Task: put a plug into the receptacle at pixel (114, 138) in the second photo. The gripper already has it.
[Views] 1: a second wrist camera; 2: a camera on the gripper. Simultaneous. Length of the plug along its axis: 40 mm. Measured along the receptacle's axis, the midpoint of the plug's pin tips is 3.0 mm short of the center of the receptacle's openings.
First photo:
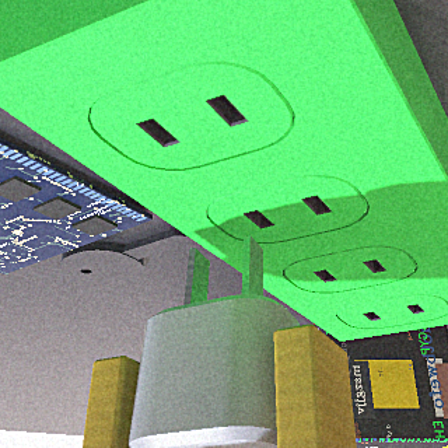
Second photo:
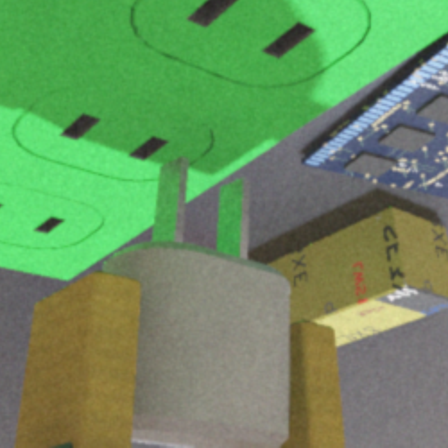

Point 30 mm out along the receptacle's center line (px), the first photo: [296, 370]
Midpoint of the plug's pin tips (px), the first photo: [226, 247]
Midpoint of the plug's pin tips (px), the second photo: [205, 171]
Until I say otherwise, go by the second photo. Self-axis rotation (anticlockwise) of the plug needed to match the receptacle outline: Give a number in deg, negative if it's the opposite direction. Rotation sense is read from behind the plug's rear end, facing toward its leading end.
2
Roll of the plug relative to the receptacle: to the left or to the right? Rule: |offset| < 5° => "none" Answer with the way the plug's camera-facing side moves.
none
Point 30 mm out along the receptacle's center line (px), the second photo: [102, 329]
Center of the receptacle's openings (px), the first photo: [287, 212]
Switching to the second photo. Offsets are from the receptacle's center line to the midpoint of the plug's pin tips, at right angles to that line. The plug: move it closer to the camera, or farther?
Closer
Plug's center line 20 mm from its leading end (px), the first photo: [221, 341]
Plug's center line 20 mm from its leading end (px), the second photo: [196, 294]
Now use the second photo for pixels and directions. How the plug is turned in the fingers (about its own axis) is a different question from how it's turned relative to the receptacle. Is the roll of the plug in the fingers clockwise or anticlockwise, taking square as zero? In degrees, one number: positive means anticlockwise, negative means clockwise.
0
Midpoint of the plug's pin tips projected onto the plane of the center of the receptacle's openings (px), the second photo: [205, 155]
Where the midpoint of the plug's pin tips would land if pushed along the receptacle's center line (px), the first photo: [226, 234]
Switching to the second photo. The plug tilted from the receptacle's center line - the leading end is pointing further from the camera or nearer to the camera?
Nearer
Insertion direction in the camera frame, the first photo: [-0.02, -0.81, 0.58]
